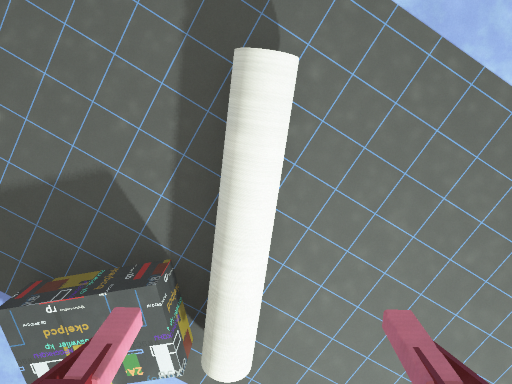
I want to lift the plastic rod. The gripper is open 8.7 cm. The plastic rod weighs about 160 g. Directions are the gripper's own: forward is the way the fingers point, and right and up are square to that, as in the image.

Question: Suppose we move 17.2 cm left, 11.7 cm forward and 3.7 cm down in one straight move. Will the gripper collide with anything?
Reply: Yes

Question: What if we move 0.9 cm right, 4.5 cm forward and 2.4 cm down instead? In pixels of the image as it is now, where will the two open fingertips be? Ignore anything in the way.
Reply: (194, 302) and (363, 304)

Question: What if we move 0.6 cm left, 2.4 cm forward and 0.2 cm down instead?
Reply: (148, 287) and (349, 289)
